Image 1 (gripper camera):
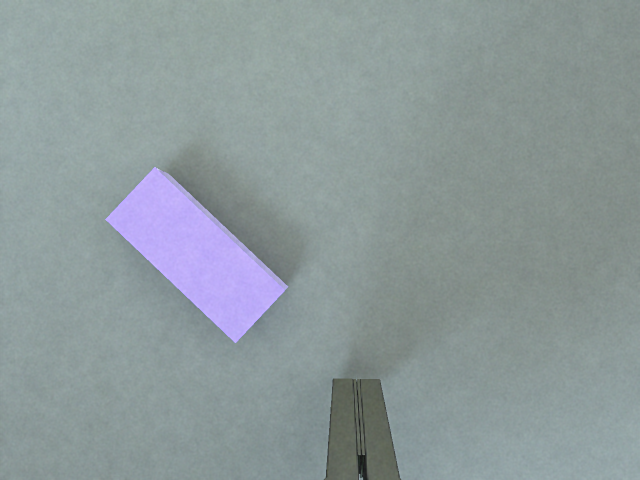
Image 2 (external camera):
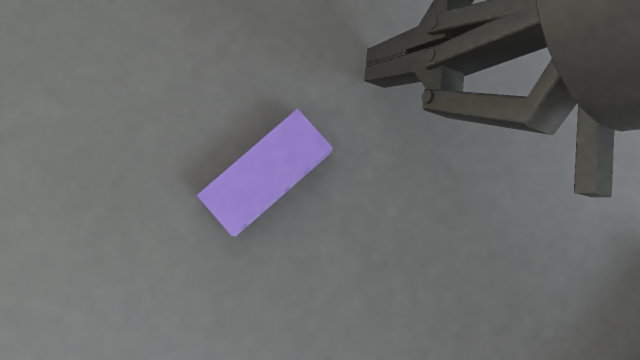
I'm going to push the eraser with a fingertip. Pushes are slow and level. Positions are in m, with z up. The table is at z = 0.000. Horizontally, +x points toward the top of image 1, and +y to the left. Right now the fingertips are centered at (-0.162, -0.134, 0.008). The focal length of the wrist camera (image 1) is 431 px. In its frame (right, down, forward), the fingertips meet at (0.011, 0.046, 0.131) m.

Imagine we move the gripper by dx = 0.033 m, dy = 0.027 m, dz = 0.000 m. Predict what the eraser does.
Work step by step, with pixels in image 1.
The push goes from (355, 391) to (268, 282).
In image 1, it goes mostly up.
The center of mass is at (200, 254).
The push's line passes right of the center of mass.
Pushing up, right of the center of mass, turns it counterclockwise.
Answer: It slides, and turns counterclockwise by about 10° (seen from above).
